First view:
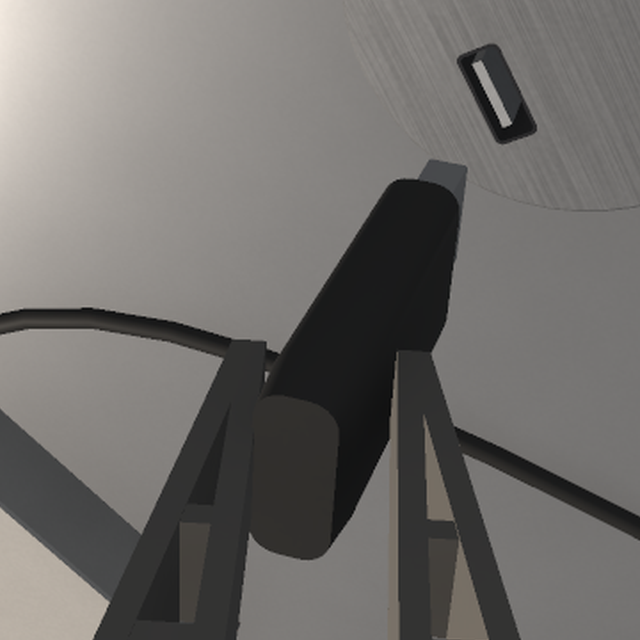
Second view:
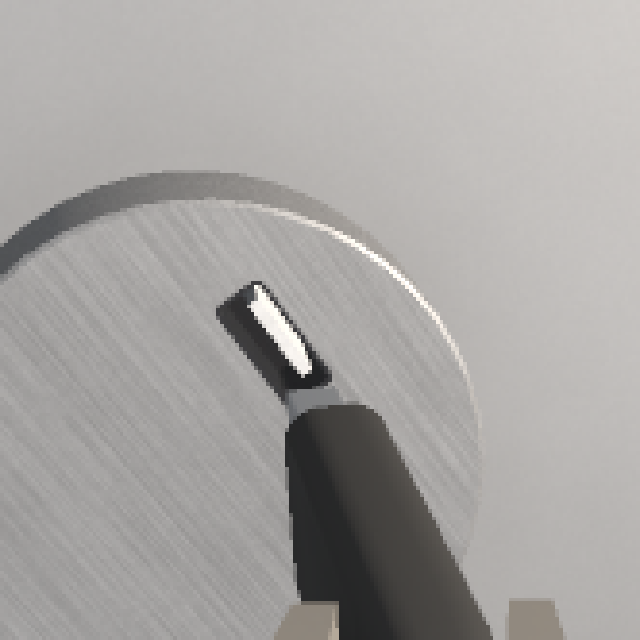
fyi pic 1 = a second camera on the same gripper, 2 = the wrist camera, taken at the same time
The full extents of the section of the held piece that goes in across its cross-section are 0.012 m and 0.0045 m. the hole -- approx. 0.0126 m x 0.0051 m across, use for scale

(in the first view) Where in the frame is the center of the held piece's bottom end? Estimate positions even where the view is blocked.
(443, 209)
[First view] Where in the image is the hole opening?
(497, 94)
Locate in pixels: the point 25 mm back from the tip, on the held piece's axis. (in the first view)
(383, 316)
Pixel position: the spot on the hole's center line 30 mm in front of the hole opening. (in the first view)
(448, 210)
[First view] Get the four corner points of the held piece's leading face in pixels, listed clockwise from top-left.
(429, 157), (468, 165), (456, 259), (419, 251)
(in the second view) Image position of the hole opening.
(274, 345)
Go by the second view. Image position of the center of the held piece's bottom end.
(316, 450)
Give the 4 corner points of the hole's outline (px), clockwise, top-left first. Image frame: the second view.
(217, 311), (258, 282), (329, 377), (290, 405)
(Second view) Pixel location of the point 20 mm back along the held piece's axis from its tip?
(356, 548)
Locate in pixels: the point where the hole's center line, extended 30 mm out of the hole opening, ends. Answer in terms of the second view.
(309, 438)
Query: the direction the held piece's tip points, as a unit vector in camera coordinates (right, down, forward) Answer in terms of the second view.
[-0.28, -0.45, 0.85]
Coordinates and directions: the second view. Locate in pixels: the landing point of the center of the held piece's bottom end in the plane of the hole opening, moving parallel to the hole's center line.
(279, 351)
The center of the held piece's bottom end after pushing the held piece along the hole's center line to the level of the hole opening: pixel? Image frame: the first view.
(494, 88)
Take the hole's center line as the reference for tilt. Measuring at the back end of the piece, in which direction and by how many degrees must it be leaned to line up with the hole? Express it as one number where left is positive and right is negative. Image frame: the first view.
-3°
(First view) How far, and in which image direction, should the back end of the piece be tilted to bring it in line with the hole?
3° to the right
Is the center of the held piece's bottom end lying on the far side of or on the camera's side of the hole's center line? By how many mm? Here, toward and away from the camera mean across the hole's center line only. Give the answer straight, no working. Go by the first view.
1 mm to the camera's side
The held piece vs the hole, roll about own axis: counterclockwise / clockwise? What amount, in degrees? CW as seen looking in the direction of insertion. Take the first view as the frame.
31° clockwise
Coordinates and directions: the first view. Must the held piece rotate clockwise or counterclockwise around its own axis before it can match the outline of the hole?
counterclockwise
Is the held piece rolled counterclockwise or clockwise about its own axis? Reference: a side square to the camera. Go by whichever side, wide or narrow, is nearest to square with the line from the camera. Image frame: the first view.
counterclockwise
